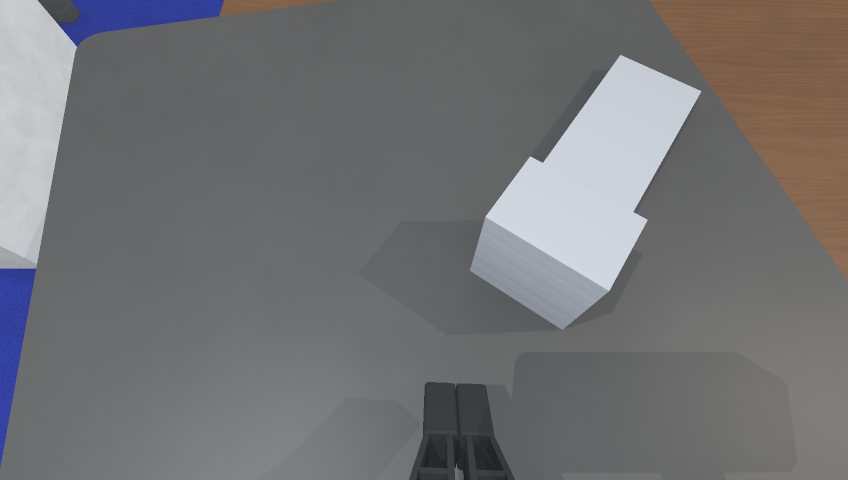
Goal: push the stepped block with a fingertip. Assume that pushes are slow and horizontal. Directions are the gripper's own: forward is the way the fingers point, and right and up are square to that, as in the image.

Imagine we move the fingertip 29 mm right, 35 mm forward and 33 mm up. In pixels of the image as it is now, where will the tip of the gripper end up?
(541, 253)

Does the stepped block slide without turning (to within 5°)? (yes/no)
yes
